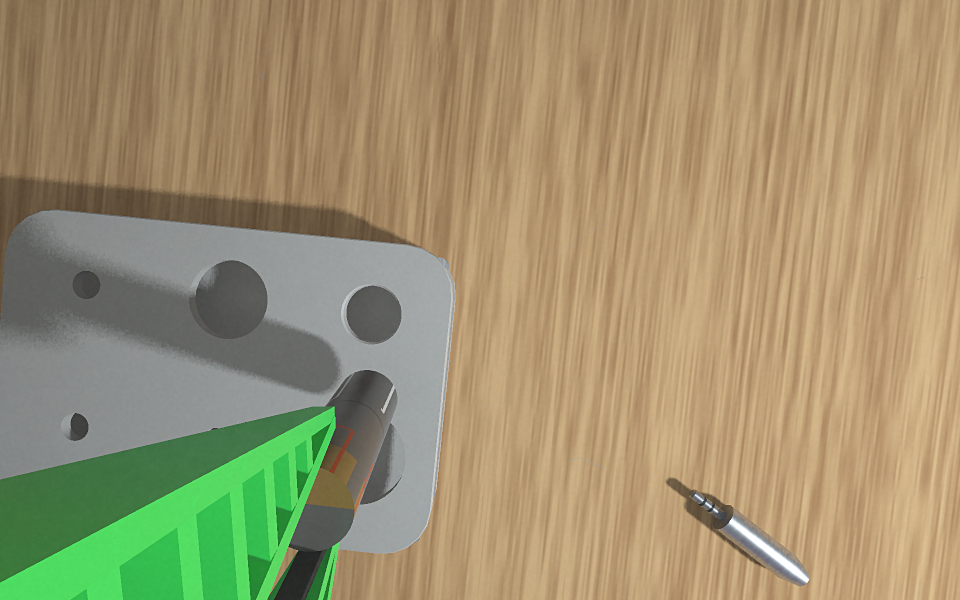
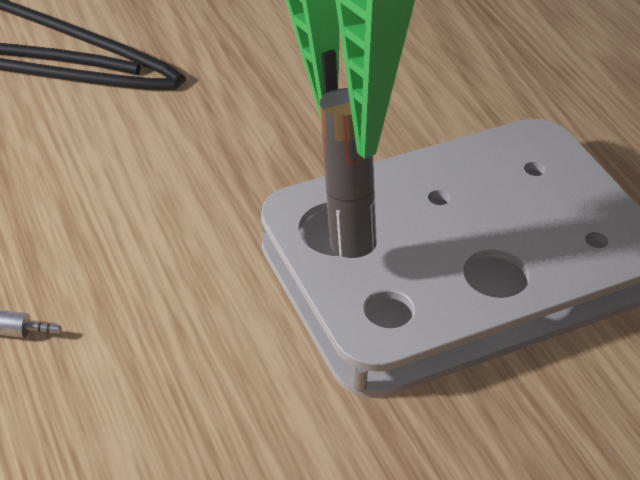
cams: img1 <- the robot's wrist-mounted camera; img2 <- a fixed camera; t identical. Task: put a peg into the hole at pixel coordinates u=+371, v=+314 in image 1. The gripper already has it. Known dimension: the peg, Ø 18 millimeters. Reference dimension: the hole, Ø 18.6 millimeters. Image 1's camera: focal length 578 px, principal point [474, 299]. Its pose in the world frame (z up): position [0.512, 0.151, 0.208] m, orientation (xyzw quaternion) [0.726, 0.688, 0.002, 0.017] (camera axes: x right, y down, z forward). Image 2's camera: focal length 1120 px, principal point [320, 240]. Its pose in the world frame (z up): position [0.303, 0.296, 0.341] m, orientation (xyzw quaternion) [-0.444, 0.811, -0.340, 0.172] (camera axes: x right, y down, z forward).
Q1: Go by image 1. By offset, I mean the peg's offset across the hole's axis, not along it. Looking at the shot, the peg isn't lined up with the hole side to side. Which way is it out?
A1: Right
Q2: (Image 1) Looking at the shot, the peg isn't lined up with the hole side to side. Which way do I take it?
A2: Left
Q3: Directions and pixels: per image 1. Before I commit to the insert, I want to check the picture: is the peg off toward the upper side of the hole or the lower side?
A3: It's off toward the lower side in the picture.
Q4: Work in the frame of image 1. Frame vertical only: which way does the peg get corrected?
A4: Toward the top
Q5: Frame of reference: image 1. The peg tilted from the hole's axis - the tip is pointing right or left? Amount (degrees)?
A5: Left, 1 deg
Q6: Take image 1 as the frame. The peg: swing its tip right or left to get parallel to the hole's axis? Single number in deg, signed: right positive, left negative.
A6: 1
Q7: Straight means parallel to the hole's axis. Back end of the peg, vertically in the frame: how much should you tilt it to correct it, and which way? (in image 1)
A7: 8°, up
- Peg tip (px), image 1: [367, 398]
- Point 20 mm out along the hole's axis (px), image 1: [357, 317]
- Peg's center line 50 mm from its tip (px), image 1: [325, 476]
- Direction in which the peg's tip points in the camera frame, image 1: [0.00, -0.17, 0.99]
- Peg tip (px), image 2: [353, 243]
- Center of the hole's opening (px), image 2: [389, 308]
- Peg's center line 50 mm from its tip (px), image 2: [347, 134]
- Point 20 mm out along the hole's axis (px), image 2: [392, 272]
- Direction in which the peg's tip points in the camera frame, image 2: [0.06, 0.78, 0.63]
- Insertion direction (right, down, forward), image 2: [-0.02, 0.70, 0.71]
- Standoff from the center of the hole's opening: 14.2 mm
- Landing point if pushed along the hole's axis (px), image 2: [351, 268]
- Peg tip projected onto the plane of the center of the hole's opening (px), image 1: [376, 390]
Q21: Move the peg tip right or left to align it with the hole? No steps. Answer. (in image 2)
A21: Right
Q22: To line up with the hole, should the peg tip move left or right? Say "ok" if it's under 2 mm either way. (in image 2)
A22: Right
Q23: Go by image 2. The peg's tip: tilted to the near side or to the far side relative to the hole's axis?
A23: Near side
